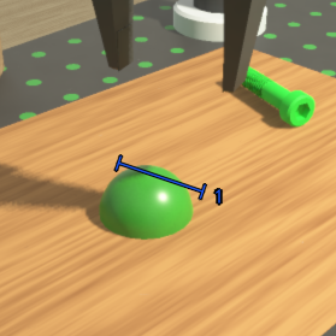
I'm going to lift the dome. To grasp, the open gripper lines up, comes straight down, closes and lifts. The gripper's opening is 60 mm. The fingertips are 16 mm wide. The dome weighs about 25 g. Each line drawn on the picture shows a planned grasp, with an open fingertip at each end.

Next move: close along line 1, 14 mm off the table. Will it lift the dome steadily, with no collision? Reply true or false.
false
